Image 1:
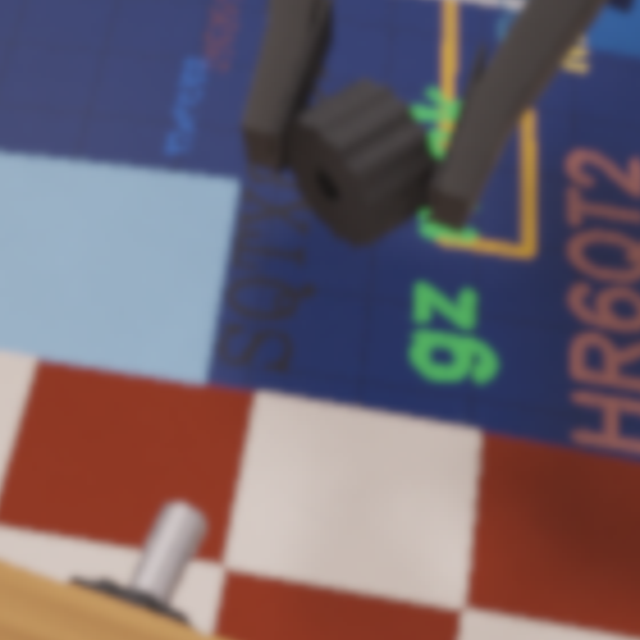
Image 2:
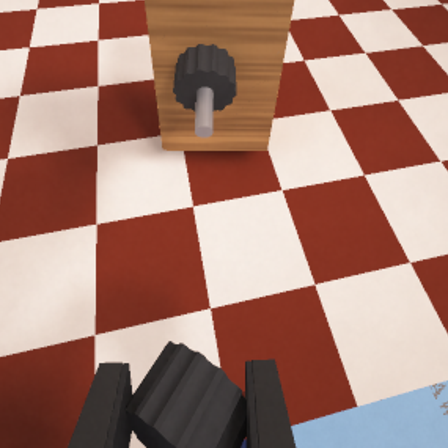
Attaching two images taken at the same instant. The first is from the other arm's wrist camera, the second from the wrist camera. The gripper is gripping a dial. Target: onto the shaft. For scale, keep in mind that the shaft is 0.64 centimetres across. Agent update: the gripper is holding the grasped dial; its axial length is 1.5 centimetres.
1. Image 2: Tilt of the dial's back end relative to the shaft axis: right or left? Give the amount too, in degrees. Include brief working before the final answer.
Leading end at (207, 381)
10 mm back along its center line: (180, 429)
If it were straight, that would be at (206, 440)
The difference has a component of 26.3 px left
At about 4.84 px/mm, that's 26.3 / 4.84 = 5.4 mm
Its back end leans asin(5.4 / 10) = 33° that way, so its leading end points right
=> Left, 33°
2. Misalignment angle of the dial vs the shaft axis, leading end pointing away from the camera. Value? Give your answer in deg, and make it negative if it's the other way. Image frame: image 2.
9
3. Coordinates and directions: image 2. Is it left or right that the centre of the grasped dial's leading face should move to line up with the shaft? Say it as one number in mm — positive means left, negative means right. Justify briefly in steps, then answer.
Leading end at (207, 381), shaft at (203, 132)
Gap along the axis ≈ 68.9 mm
Pushed straight on, it lands at (210, 134)
Its miss has a component of 6.7 px right
Scale that way ≈ 2.9 px/mm
Offset = 6.7 / 2.9 = 2.3 mm
=> 2.3
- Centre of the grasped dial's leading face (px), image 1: (326, 184)
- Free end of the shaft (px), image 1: (184, 519)
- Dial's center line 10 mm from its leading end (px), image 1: (374, 155)
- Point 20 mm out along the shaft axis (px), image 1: (236, 408)
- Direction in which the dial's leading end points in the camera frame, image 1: [-0.83, 0.55, -0.11]
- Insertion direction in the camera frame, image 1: [-0.41, 0.80, -0.43]
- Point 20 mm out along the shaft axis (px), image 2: (202, 183)
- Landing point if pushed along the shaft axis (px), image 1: (168, 519)
